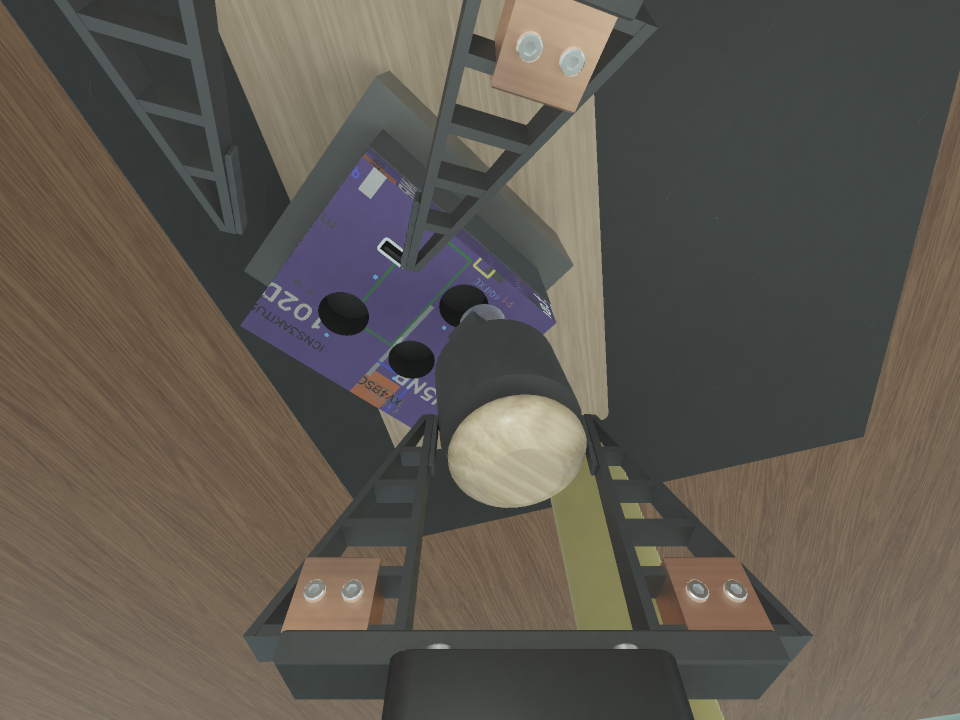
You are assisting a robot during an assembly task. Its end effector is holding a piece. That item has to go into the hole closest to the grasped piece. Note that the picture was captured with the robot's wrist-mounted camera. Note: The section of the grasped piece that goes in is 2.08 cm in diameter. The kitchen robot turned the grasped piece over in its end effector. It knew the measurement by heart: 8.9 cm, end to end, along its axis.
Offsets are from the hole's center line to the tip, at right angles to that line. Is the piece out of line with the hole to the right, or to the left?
right
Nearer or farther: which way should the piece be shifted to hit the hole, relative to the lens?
Nearer
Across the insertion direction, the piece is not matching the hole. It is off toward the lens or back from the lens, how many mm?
Back from the lens, 2.8 mm.
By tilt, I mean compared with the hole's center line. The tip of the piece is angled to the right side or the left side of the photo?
It is angled to the left side.
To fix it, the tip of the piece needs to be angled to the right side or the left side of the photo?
It needs to be angled to the right side.
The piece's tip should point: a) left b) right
b
